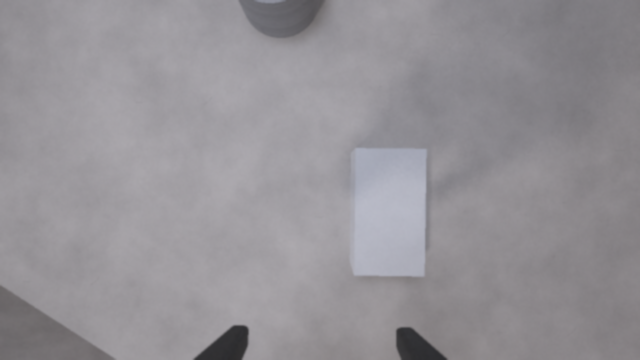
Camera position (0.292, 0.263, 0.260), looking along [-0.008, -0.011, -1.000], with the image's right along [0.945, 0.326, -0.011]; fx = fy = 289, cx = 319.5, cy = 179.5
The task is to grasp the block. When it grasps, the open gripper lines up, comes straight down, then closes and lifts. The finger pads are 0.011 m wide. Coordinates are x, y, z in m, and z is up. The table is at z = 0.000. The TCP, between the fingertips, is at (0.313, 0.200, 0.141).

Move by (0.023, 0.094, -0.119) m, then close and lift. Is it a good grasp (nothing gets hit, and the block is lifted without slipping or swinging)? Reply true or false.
true

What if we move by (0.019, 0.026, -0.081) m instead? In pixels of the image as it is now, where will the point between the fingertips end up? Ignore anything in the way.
(360, 246)

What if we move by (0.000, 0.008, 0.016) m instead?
(328, 342)

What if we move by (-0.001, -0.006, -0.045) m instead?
(317, 303)
